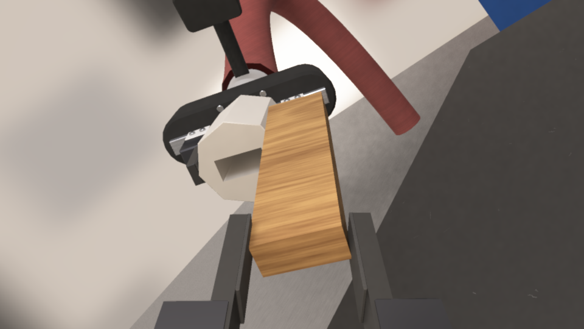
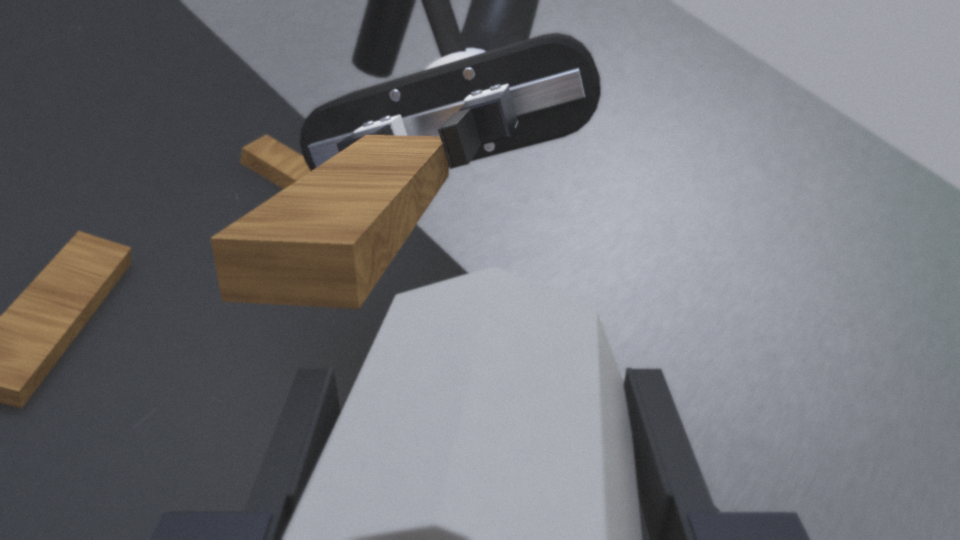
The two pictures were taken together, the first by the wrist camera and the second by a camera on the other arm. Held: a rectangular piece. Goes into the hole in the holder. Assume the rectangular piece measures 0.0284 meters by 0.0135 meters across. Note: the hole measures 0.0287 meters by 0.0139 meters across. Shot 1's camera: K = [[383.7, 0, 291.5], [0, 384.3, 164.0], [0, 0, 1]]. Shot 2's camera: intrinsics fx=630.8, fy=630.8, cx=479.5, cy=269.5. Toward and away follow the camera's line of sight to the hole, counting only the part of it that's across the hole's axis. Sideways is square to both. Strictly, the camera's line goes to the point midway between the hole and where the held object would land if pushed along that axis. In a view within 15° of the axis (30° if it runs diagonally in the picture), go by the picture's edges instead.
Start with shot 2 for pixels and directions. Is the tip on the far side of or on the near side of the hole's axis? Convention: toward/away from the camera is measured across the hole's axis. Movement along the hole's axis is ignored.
Near side
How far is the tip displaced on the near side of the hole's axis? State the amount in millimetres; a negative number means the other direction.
4
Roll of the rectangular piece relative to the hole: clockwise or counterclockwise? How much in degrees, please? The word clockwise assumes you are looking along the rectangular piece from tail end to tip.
Clockwise, 1°
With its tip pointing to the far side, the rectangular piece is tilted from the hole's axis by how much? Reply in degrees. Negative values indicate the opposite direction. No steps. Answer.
-7
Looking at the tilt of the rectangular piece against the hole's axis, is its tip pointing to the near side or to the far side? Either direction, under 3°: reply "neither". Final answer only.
Near side
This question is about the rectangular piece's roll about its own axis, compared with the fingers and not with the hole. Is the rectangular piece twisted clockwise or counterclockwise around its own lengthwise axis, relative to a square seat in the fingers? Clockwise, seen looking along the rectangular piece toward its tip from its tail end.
Counterclockwise
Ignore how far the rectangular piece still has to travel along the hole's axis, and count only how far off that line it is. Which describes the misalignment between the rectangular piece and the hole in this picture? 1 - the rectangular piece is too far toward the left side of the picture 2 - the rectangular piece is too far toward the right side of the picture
1
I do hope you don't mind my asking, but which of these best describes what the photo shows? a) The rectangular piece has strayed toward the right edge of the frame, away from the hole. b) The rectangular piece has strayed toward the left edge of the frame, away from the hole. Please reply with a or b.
b
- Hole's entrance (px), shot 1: (241, 165)
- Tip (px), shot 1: (298, 110)
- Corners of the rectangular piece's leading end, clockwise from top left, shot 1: (268, 106), (321, 91), (327, 114), (276, 128)
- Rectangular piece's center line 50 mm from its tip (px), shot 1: (299, 160)
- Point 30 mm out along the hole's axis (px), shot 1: (231, 190)
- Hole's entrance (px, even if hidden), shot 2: (492, 381)
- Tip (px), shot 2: (285, 273)
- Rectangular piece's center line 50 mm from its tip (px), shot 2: (361, 199)
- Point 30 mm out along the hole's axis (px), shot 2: (506, 300)
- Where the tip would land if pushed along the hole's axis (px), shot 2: (282, 276)
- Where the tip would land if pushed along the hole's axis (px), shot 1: (298, 109)
